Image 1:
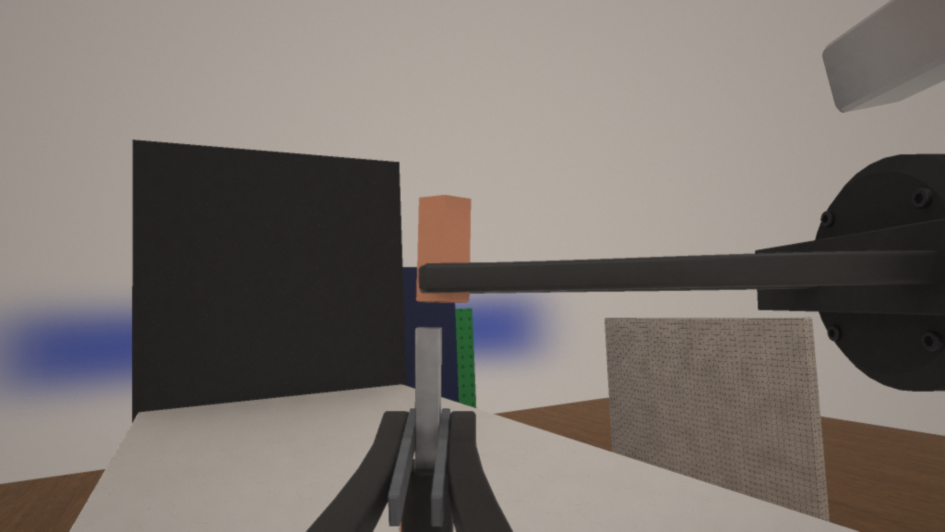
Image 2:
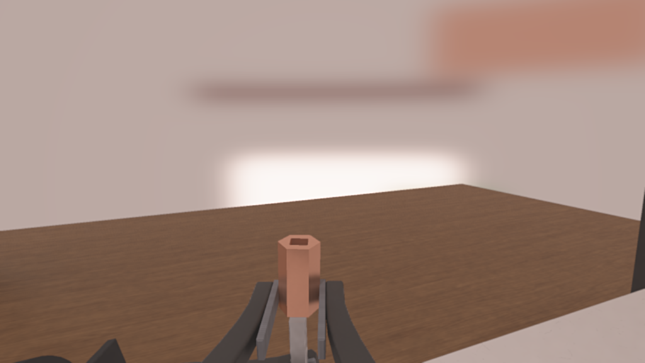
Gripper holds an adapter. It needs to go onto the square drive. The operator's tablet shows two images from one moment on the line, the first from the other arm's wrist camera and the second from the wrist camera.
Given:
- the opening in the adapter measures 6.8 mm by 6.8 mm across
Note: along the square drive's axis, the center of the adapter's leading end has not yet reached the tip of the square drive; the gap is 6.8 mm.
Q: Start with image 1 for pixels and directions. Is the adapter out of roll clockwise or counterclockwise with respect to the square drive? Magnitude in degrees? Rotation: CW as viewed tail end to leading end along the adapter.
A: 2° counterclockwise
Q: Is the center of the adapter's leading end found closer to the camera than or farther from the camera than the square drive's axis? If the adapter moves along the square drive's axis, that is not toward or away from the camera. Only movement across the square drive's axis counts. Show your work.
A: Image 1: leading end at (443, 302), square drive at (428, 327)
Image 2: leading end at (299, 307), square drive at (297, 318)
Let g be the gap along the axis, d the offset away from image 1's camera, and s the offset to the right in image 1
s ≈ 3.8 mm
In image 1 it looks 6.8 mm out along the axis: 1.0 g + 0.05 d = 6.8
In image 2 it looks 0.7 mm across the axis (right is positive): 1.0 d - 0.06 s = 0.7
Solving: g = 6.8 mm, d = 0.9 mm
Answer: farther
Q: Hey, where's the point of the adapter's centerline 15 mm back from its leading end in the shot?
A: (444, 245)
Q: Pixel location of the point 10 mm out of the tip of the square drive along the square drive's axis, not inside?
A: (428, 289)
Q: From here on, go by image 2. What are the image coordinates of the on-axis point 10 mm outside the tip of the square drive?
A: (296, 295)
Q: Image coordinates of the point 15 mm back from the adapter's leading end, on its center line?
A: (299, 271)
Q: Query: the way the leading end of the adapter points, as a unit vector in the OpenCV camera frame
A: [-0.01, 0.97, 0.22]
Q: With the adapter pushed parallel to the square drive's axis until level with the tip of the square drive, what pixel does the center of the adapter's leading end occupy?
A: (299, 323)
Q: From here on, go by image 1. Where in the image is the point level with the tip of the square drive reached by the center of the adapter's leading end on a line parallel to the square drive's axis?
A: (443, 327)
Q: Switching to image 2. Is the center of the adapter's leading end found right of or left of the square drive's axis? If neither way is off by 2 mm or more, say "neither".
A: neither
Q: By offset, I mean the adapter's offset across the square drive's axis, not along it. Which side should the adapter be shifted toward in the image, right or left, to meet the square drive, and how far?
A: Left, 0.7 mm
